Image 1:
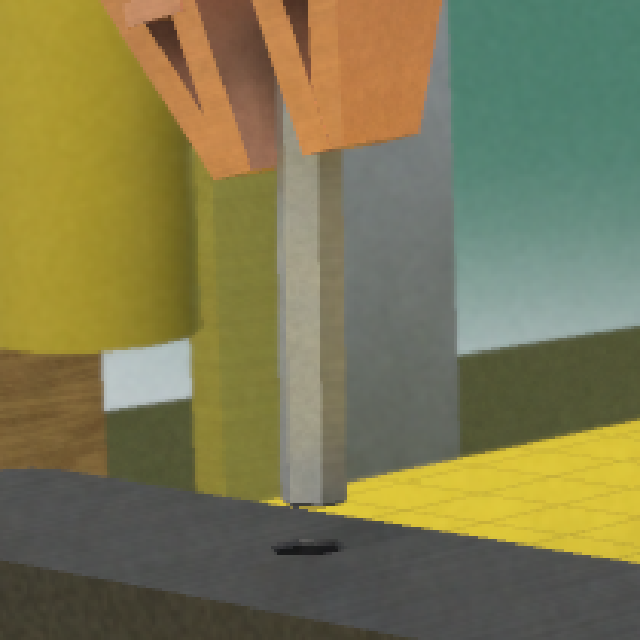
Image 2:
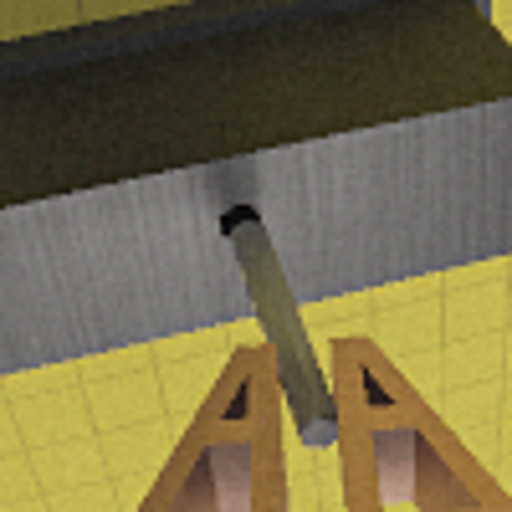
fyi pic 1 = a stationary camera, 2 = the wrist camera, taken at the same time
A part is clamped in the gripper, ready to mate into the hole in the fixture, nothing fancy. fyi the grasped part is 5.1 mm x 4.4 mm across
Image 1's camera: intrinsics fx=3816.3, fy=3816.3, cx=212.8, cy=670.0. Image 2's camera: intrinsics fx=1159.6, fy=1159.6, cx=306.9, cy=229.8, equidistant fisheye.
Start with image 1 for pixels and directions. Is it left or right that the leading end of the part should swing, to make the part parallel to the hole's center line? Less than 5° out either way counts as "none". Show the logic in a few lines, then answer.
Leading end at (314, 503)
20 mm back along its center line: (310, 235)
If it were straight, that would be at (304, 237)
The difference has a component of 6.3 px right
At about 13.53 px/mm, that's 6.3 / 13.53 = 0.5 mm
Its tail end leans asin(0.5 / 20) = 1° that way, so its leading end points left
=> none
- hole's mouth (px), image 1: (308, 547)
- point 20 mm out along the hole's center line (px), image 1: (299, 282)
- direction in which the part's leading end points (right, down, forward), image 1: [0.02, 0.99, 0.17]
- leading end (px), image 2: (247, 234)
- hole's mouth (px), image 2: (240, 222)
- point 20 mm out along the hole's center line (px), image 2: (280, 323)
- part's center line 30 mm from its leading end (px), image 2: (305, 390)
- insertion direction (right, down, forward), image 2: [-0.28, -0.59, 0.75]
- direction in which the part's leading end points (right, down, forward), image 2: [-0.25, -0.55, 0.79]
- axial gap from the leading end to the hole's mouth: 3.3 mm
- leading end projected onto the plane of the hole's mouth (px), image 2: (241, 219)
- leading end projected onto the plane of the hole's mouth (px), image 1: (315, 546)
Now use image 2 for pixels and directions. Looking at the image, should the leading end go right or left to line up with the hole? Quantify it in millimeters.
left, 0.3 mm
